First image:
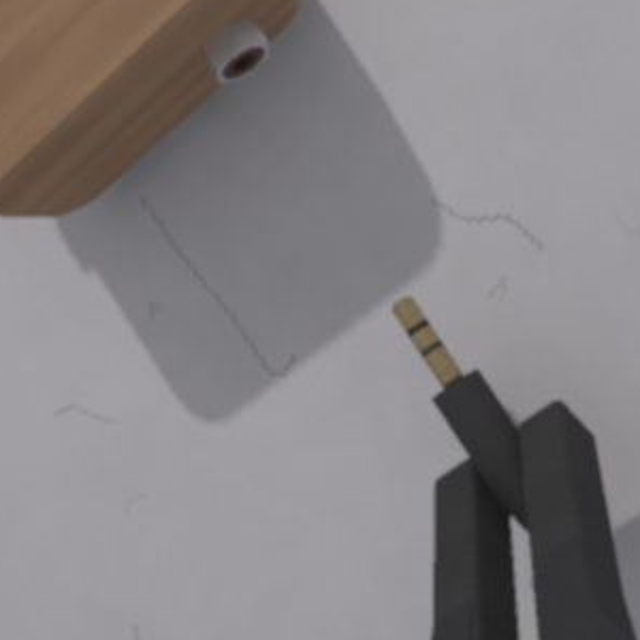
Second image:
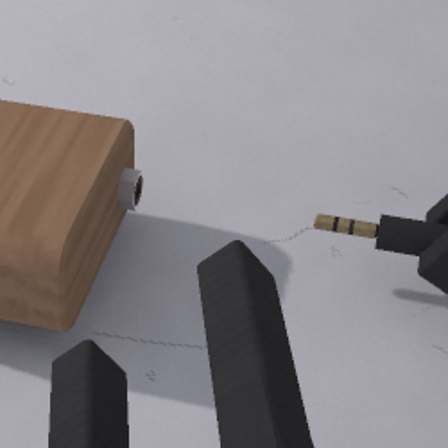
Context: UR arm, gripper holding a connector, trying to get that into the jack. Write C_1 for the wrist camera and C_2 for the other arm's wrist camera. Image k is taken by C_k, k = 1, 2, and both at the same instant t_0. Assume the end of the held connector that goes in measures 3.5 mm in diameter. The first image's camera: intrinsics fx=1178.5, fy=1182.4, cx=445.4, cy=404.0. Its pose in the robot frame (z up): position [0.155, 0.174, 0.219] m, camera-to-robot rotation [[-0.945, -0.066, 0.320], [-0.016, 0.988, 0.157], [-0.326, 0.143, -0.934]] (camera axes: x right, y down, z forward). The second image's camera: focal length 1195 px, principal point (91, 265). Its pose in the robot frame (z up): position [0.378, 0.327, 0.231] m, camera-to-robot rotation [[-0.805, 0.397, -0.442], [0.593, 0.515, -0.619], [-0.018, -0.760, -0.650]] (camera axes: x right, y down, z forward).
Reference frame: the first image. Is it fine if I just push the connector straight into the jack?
Yes. It's lined up and straight, so push it straight in.
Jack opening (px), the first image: (243, 62)
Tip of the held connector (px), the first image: (400, 301)
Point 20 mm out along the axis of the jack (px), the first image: (319, 177)
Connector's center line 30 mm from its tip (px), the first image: (517, 479)
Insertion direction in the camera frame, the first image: [-0.55, -0.83, 0.06]
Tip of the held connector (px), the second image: (314, 220)
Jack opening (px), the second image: (138, 190)
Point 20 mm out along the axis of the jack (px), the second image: (222, 205)
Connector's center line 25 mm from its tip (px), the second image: (428, 240)
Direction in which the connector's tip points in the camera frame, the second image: [-0.96, -0.18, 0.24]
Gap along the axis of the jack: 41 mm
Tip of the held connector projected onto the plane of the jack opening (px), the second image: (138, 191)
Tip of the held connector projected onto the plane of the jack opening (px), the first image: (243, 63)
